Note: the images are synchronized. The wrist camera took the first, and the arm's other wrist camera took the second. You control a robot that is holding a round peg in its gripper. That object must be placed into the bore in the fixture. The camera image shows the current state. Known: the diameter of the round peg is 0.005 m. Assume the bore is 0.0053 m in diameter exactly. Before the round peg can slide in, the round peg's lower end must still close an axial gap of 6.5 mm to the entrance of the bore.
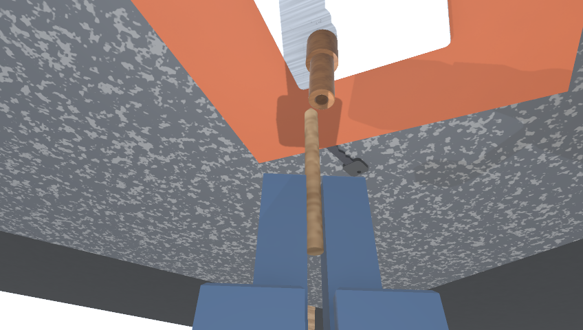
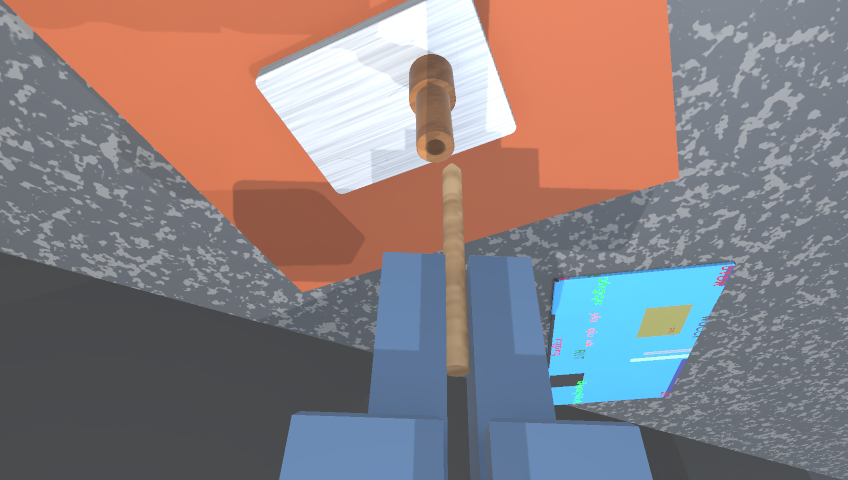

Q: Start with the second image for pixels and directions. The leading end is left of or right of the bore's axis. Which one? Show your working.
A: Leading end at [451, 165], bore at [435, 148]
Gap along the axis ≈ 6.5 mm
Pushed straight in, it lands at [450, 150]
Its miss has a component of 14.6 px right
Scale that way ≈ 3.59 px/mm
Offset = 14.6 / 3.59 = 4.1 mm
Answer: Right
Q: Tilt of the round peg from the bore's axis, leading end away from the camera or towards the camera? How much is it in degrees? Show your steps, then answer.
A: If it were straight, the round peg would be seen about 39° from end-on
It's seen about 41° from end-on
Its tail end leans 41 - 39 = 2° away from the camera, so its leading end points towards the camera
Answer: 2° towards
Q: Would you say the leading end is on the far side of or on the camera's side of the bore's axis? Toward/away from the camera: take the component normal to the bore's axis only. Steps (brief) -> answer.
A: The second image: leading end at [451, 165], bore at [435, 148]
The first image: leading end at [310, 109], bore at [321, 100]
Let g be the gap along the axis, d the offset away from the second image's camera, and s the offset to the right in the second image
s ≈ 4.1 mm
In the second image it looks 4.8 mm out along the axis: 0.59 g + 0.8 d - 0.02 s = 4.8
In the first image it looks 3.4 mm out along the axis: 0.65 g - 0.76 d + 0.02 s = 3.4
Solving: g = 6.6 mm, d = 1.3 mm
Answer: Far side
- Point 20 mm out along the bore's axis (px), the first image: [321, 136]
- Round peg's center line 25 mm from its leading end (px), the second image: [453, 234]
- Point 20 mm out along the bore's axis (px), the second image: [438, 196]
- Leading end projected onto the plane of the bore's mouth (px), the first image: [311, 98]
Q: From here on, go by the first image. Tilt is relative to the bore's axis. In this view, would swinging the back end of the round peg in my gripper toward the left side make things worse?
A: No
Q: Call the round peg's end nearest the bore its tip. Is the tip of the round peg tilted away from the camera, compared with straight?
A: Yes
